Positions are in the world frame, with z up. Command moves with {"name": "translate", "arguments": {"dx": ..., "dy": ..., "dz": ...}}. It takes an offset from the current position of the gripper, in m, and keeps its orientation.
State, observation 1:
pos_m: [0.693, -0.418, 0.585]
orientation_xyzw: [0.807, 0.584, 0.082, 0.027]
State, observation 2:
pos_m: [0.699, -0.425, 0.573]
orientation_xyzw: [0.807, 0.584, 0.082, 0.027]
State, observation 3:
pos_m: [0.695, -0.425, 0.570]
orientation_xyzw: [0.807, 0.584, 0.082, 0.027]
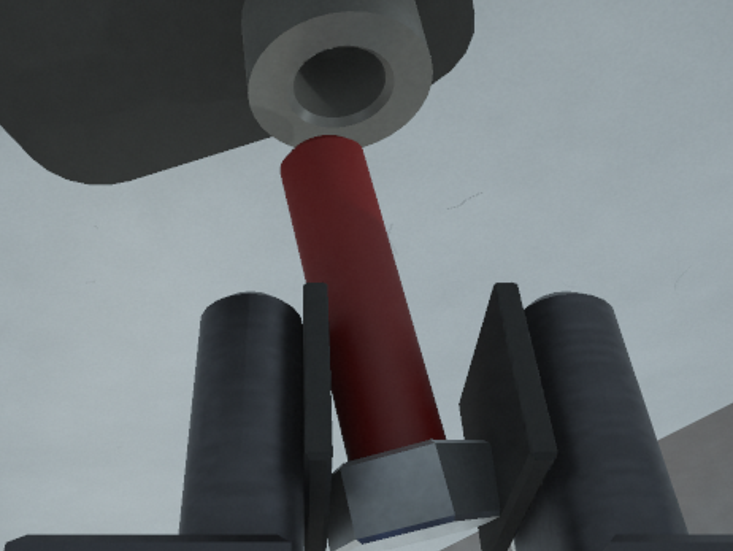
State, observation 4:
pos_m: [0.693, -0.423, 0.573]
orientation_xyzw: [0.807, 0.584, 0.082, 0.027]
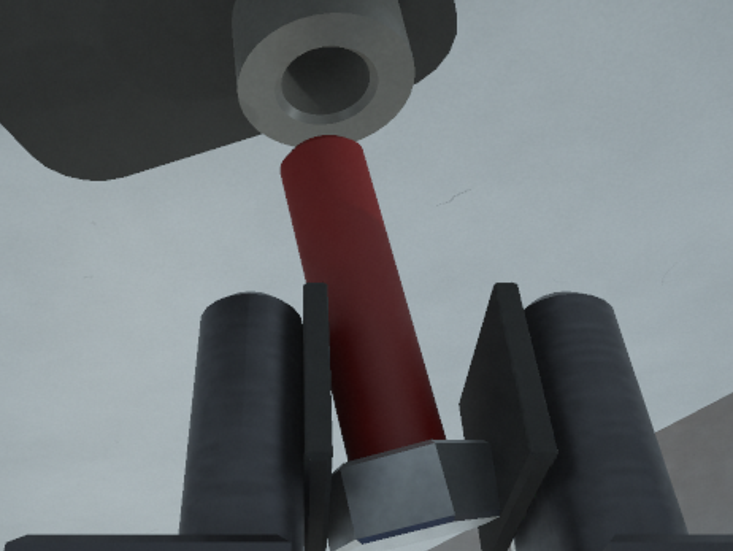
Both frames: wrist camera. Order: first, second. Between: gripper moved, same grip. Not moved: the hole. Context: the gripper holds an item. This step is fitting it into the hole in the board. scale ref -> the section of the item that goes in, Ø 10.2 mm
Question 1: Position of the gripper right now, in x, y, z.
[0.693, -0.423, 0.573]
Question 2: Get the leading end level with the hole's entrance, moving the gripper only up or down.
{"name": "translate", "arguments": {"dx": 0.000, "dy": 0.000, "dz": -0.008}}
